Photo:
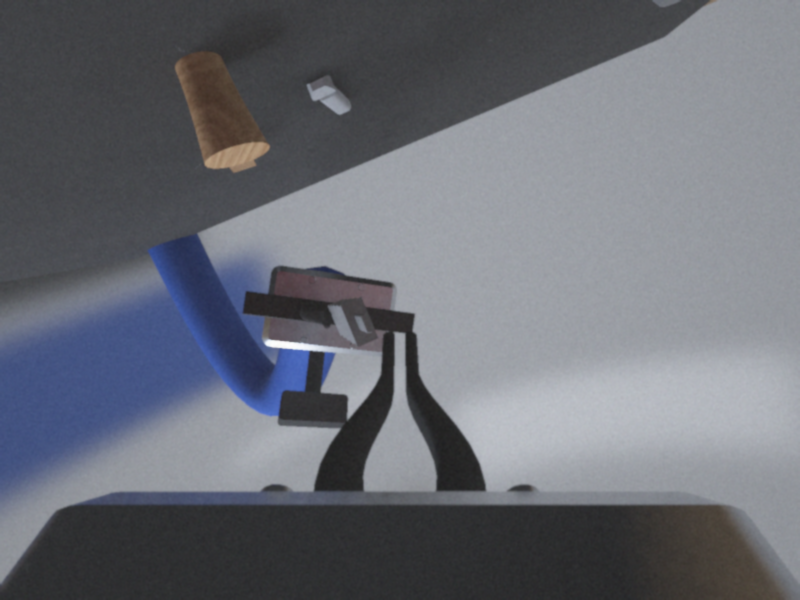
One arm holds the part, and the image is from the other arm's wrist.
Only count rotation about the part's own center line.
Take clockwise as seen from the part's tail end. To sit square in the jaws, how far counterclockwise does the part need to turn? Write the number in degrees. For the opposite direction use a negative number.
+30

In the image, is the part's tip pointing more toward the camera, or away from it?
Toward
